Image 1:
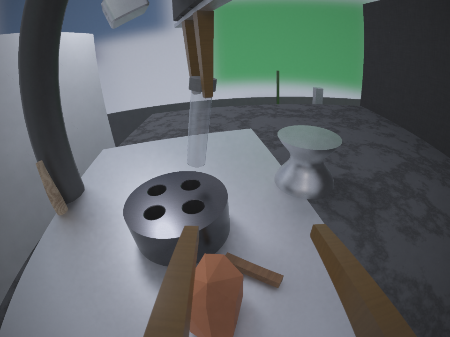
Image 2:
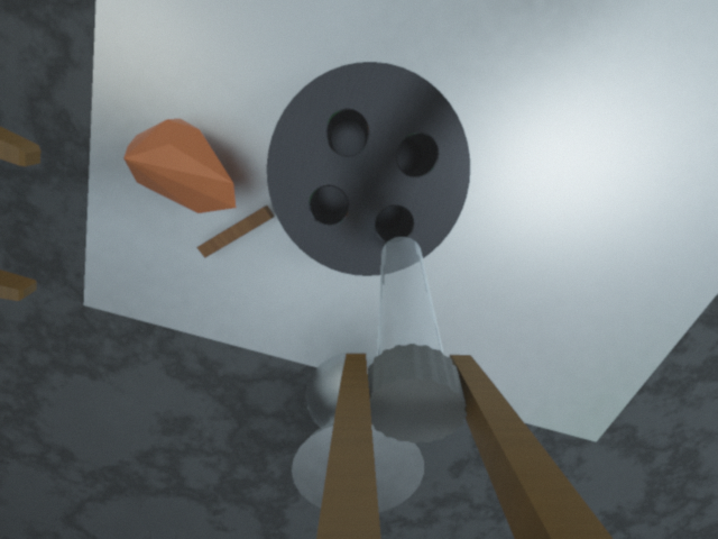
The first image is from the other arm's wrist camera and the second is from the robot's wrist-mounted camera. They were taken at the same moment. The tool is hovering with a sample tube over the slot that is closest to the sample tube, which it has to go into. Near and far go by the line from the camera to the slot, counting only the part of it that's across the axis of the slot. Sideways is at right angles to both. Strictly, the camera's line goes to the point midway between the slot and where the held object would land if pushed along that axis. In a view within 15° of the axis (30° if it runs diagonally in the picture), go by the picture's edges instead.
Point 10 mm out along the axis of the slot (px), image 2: x=396, y=228
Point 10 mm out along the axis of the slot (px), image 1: x=189, y=178
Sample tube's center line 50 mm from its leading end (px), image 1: x=198, y=126
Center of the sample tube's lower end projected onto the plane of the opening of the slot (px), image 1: x=198, y=181
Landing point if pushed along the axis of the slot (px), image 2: x=394, y=242
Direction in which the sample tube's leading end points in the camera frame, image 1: [-0.13, 0.85, 0.51]
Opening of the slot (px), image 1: x=190, y=184

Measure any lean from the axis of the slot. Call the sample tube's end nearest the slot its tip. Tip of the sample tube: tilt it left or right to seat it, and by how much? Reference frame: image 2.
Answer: Left by 10°

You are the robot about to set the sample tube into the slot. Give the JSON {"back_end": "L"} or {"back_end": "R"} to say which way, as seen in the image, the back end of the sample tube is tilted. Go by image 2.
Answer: {"back_end": "L"}
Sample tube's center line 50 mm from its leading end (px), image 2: x=405, y=301
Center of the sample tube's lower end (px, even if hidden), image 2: x=401, y=254
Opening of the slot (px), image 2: x=394, y=224

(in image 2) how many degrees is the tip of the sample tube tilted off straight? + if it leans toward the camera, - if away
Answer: +4°

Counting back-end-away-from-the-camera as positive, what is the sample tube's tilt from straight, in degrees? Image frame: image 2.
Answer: 4 degrees

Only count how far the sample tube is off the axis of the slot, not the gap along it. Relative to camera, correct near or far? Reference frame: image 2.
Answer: Near

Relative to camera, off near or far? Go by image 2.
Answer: Far
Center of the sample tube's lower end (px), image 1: x=196, y=162

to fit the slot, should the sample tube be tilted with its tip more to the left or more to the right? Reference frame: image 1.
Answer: right
